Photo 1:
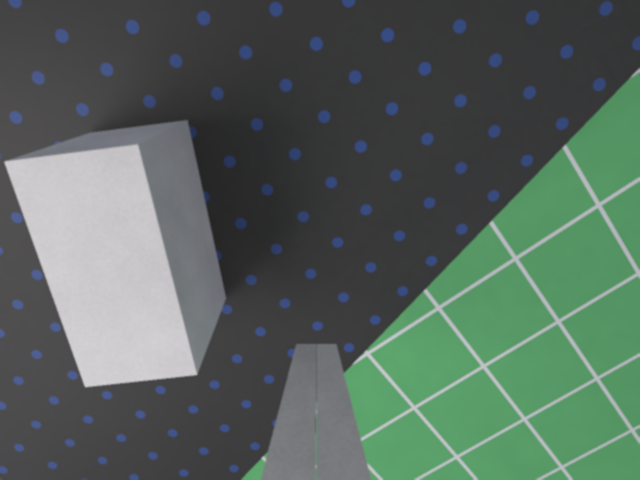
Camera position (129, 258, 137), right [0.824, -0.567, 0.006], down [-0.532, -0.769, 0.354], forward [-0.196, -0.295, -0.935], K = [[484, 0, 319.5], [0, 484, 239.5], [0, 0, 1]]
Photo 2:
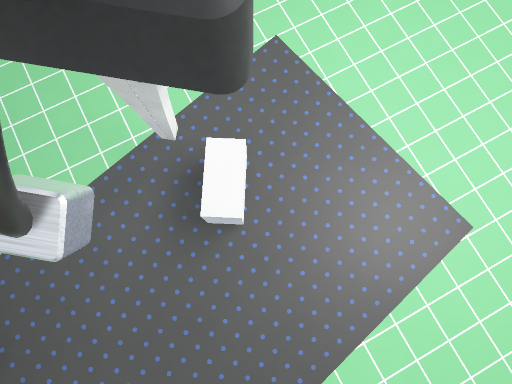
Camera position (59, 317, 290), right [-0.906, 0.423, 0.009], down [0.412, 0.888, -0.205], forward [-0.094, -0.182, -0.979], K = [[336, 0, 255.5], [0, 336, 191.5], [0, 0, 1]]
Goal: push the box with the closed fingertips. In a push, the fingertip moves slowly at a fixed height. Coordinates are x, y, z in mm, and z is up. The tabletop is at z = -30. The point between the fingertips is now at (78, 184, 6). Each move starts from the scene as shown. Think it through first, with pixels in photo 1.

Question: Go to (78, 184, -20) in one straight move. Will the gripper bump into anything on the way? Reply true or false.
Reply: Path of the gripper's tip: (316, 357) to (316, 316)
Height above the table: 36 mm to 10 mm
Nothing is in the way.
Answer: false

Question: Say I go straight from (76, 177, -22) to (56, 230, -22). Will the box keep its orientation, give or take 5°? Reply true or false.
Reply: Center of mass: (139, 244)
Path: (321, 331) to (191, 252)
Looking along the push, its line passes 1 mm left of the center of mass.
The fingertip meets that side 42° from head-on, so it slides along it, and the force ends up left of the center of mass.
That turns it clockwise.
Answer: false

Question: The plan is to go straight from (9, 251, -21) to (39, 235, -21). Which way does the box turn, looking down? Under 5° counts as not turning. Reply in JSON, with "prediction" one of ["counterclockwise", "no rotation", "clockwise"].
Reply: Center of mass: (139, 244)
Path: (50, 276) to (142, 266)
Looking along the push, its line passes 13 mm right of the center of mass.
Pushing on the right turns it counterclockwise.
Answer: {"prediction": "counterclockwise"}

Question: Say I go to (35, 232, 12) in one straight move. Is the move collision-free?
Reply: Path of the gripper's tip: (316, 357) to (102, 327)
Height above the table: 36 mm to 42 mm
After 30 mm, a finger hits the box at (195, 374).
Answer: No

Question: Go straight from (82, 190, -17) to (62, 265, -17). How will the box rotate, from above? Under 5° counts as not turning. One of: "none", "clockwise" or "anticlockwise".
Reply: Center of mass: (139, 244)
Path: (315, 303) to (130, 163)
Looking along the push, its line passes 16 mm right of the center of mass.
Pushing on the right turns it counterclockwise.
Answer: anticlockwise

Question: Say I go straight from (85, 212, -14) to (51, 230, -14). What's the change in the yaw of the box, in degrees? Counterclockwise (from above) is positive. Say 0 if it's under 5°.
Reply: Center of mass: (139, 244)
Path: (286, 254) to (173, 268)
Looking along the push, its line passes 13 mm left of the center of mass.
Pushing on the left turns it clockwise.
Answer: -25

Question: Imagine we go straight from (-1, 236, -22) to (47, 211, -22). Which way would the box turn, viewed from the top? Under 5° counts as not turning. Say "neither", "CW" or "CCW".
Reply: Center of mass: (139, 244)
Path: (62, 319) to (204, 302)
Looking along the push, its line passes 31 mm right of the center of mass.
Pushing on the right turns it counterclockwise.
Answer: CCW

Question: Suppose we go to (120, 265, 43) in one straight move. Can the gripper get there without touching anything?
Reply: Path of the gripper's tip: (316, 357) to (251, 54)
Height above the table: 36 mm to 73 mm
Nothing is in the way.
Answer: Yes
